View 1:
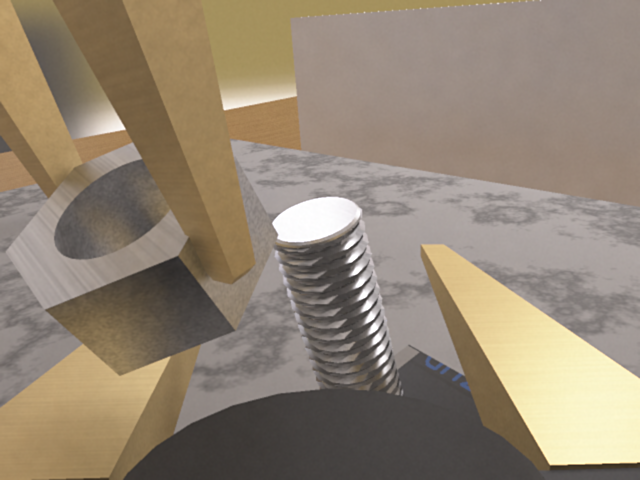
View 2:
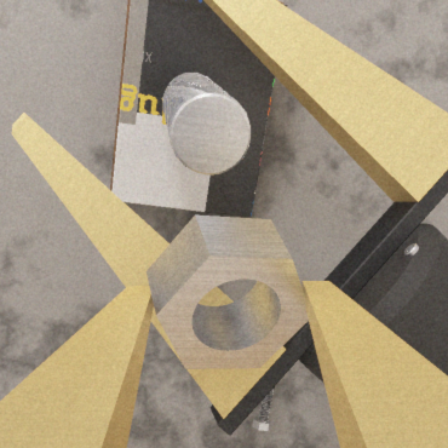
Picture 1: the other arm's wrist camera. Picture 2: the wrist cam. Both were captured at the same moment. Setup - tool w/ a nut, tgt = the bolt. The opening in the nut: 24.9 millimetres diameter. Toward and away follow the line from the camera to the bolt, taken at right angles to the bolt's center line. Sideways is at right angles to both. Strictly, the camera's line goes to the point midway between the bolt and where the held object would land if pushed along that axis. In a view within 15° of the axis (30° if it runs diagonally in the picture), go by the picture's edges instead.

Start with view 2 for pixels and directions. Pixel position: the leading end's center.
[220, 273]

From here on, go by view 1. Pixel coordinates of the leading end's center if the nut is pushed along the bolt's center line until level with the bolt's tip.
[190, 309]

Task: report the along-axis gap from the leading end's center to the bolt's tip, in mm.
8.0 mm

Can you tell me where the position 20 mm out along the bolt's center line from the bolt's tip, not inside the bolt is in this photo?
[292, 142]

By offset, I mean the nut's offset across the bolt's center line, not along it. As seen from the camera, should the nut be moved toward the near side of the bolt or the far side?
far

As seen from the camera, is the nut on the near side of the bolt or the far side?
near

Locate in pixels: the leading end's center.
[176, 277]

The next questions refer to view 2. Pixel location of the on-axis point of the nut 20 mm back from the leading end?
[236, 315]

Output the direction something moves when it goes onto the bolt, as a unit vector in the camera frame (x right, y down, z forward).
[-0.12, -0.36, 0.93]

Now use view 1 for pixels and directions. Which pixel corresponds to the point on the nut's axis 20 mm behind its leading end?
[119, 206]

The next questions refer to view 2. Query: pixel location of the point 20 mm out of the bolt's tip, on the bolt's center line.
[218, 147]

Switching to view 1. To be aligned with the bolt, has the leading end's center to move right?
Yes

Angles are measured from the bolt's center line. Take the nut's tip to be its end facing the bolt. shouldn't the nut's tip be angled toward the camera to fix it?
yes

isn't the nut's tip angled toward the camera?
no

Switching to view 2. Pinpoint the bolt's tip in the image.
[211, 135]

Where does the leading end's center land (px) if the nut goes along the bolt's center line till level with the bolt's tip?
[217, 263]

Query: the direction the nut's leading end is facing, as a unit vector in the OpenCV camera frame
[-0.23, -0.58, 0.78]

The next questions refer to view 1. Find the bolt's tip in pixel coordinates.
[313, 218]

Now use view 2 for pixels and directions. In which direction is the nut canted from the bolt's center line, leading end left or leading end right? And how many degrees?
Left, 1°

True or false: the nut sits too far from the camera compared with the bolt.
True
